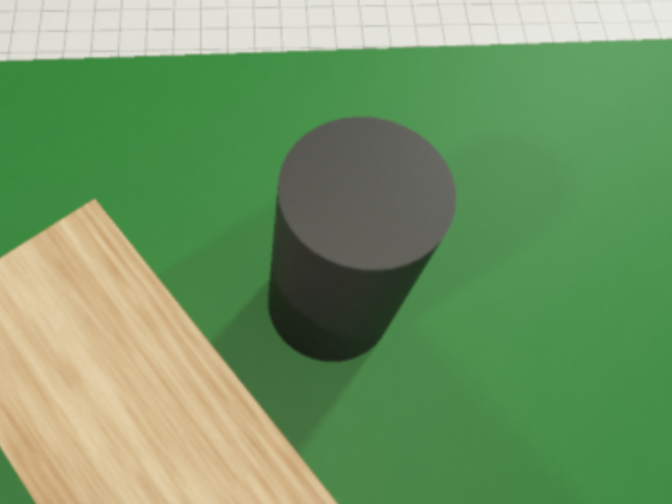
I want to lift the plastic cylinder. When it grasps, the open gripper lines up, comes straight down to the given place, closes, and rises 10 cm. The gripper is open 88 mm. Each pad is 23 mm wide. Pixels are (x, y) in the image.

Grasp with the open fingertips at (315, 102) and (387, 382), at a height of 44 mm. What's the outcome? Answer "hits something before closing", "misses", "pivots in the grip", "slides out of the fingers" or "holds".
holds
